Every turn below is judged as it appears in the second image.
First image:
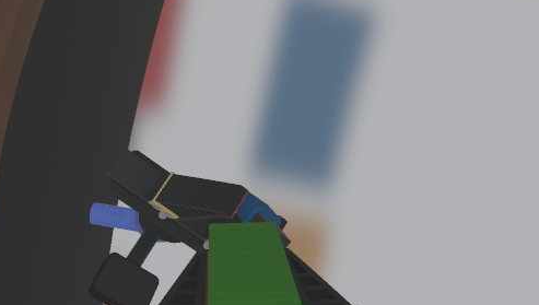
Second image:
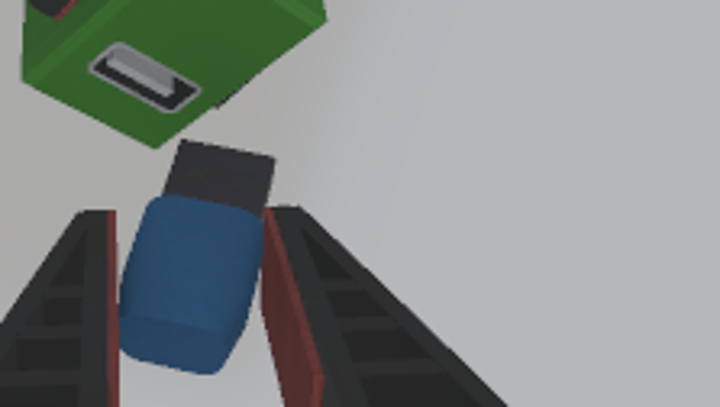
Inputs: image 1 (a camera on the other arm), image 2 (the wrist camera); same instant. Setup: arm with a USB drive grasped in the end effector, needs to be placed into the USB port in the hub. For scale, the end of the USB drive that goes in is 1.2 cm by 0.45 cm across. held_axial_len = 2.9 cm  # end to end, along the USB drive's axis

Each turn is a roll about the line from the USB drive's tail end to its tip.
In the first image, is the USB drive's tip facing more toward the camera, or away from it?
Toward
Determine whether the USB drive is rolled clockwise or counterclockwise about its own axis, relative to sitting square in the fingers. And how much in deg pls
1° clockwise
